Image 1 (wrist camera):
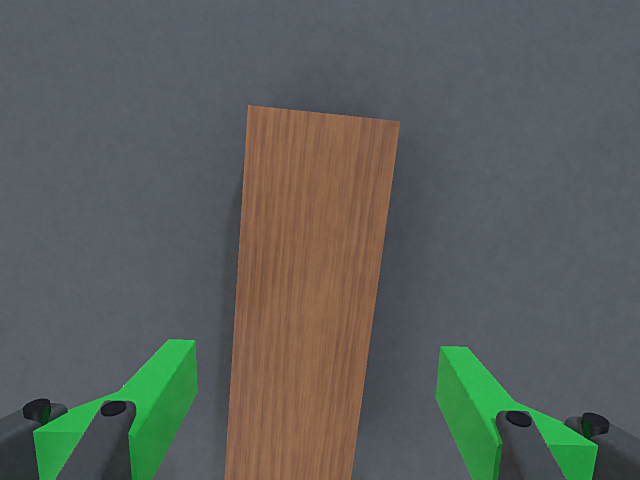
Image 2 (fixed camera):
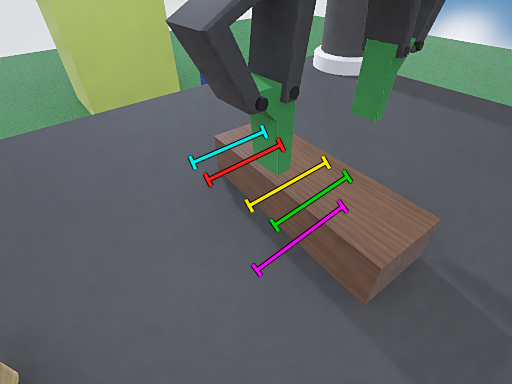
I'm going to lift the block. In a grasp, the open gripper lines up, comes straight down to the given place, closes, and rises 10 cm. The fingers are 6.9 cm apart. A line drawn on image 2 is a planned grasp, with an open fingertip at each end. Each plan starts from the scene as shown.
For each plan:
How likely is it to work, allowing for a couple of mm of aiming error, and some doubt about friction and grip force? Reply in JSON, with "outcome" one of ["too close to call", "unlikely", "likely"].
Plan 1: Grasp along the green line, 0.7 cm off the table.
{"outcome": "likely"}
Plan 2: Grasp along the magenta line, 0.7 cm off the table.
{"outcome": "unlikely"}
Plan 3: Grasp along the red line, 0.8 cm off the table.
{"outcome": "likely"}
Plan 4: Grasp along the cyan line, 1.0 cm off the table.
{"outcome": "unlikely"}
